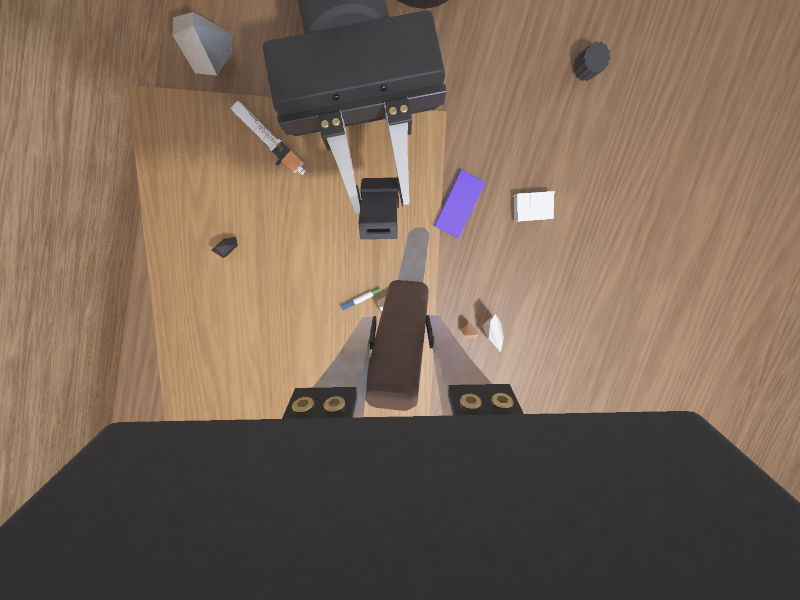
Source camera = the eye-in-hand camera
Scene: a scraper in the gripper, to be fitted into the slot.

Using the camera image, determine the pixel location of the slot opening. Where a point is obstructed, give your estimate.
[378, 231]
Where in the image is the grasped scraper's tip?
[420, 227]
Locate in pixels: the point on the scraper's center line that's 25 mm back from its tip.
[416, 247]
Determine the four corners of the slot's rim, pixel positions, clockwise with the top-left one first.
[366, 229], [389, 229], [389, 232], [367, 233]
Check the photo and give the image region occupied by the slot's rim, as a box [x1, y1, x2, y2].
[366, 229, 389, 233]
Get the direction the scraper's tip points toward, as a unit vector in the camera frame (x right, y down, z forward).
[0.13, -0.64, 0.76]
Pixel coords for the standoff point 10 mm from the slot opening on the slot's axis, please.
[377, 240]
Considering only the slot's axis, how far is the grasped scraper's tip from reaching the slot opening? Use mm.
3 mm
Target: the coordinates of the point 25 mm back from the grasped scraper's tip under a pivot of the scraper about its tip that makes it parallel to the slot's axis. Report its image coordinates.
[422, 251]
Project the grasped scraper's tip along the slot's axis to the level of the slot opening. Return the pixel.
[419, 225]
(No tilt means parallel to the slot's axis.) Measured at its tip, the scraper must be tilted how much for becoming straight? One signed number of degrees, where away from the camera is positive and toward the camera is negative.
-6°
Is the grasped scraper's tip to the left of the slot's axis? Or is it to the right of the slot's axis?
right
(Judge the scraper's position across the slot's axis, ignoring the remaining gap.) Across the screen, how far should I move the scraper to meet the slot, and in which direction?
28 mm to the left
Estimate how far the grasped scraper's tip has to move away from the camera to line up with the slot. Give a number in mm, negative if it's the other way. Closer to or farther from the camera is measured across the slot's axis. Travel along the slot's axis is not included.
4
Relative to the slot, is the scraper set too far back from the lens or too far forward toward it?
Too far forward toward the lens, 4 mm.
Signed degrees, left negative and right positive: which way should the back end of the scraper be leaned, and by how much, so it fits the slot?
+8°
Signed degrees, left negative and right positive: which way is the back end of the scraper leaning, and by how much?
-8°
